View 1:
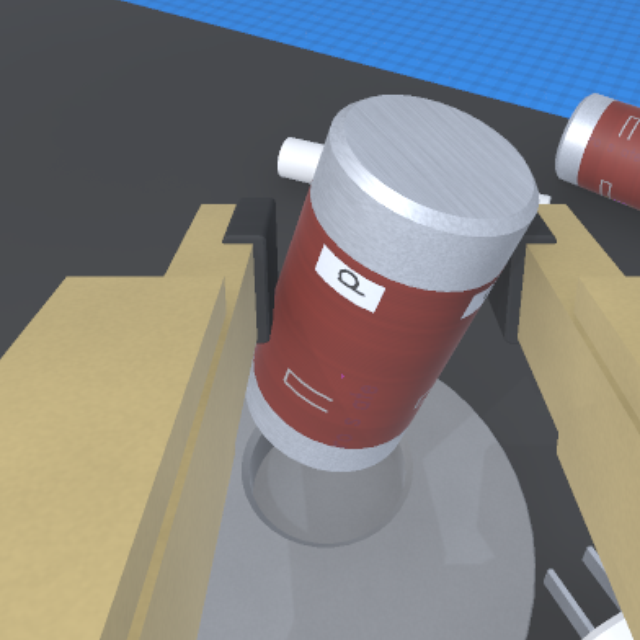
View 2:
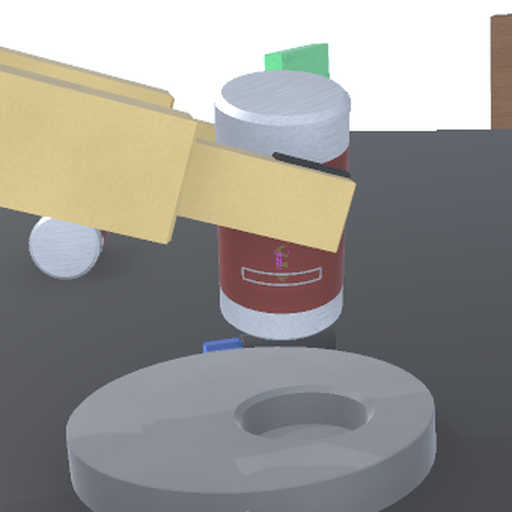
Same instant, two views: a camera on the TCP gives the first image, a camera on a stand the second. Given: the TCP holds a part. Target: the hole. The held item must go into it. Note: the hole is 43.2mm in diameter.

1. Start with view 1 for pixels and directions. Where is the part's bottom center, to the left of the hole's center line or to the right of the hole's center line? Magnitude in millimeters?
0 mm
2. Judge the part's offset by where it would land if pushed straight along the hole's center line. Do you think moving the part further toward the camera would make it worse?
Yes
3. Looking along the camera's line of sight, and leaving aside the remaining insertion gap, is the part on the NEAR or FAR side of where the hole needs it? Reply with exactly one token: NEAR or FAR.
NEAR
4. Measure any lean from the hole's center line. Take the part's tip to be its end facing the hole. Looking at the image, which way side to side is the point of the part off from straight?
Left
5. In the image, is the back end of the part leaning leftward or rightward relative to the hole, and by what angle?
Rightward, 17°
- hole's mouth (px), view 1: [327, 462]
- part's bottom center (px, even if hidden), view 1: [325, 399]
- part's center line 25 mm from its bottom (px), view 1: [356, 332]
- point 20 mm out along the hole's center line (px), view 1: [326, 419]
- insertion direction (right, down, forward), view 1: [0.00, 0.77, 0.63]
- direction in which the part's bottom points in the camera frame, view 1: [-0.29, 0.75, 0.60]
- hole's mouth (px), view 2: [303, 410]
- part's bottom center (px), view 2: [281, 309]
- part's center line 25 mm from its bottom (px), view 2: [281, 242]
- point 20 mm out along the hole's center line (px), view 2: [300, 354]
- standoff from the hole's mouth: 36 mm
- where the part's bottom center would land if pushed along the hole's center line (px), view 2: [287, 413]
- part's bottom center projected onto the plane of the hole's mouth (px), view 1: [327, 481]
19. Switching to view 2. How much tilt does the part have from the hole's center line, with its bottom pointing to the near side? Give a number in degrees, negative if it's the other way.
-16
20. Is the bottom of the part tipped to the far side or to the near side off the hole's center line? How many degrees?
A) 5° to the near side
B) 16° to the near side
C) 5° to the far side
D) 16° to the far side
D
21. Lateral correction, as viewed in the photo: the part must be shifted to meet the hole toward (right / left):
Right
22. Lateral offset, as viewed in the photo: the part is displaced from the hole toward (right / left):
Left
